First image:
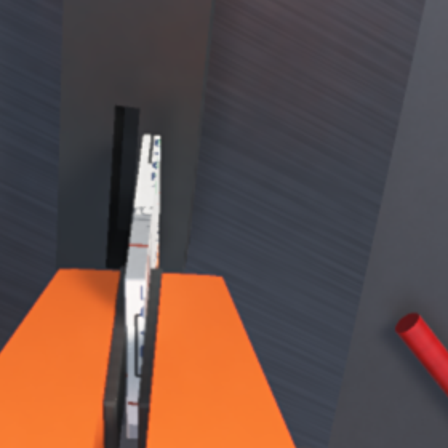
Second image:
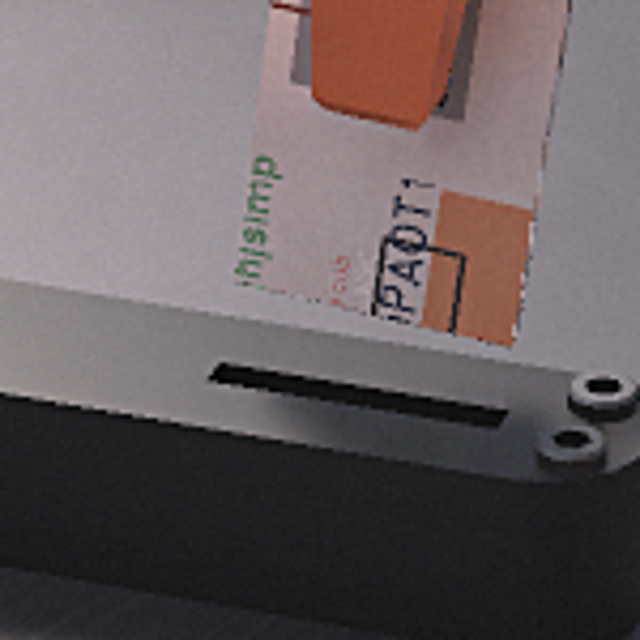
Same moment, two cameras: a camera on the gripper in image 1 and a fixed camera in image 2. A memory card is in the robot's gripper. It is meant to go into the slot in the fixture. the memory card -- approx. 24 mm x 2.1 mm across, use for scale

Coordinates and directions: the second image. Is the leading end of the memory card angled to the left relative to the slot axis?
yes
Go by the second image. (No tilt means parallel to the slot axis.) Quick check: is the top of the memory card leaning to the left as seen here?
No.
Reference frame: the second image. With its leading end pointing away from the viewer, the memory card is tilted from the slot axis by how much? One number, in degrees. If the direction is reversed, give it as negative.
-1
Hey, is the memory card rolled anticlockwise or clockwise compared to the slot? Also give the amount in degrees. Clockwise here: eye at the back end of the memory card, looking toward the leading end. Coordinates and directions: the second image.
anticlockwise, 3°
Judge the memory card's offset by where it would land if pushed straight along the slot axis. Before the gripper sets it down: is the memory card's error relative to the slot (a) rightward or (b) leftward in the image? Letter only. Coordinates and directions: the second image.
a
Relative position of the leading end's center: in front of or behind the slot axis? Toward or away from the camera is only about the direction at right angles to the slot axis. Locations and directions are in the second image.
behind
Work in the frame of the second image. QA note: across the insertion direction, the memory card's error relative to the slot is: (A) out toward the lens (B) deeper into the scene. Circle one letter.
B
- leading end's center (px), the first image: (151, 213)
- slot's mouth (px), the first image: (121, 192)
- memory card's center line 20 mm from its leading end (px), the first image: (142, 301)
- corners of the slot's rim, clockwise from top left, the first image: (114, 104), (140, 108), (128, 271), (105, 268)
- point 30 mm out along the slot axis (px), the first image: (88, 300)
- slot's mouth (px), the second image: (357, 395)
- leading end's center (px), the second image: (375, 311)
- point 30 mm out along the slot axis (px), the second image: (360, 66)
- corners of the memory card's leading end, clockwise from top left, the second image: (240, 273), (517, 338), (511, 349), (233, 283)
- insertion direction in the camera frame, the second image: [-0.05, 0.89, 0.45]
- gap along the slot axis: 5.5 mm
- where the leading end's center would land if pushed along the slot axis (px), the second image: (374, 369)
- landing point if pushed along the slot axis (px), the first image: (155, 195)
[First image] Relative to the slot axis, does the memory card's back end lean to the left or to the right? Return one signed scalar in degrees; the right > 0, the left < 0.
+4
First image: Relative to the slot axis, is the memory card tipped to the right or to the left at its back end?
right
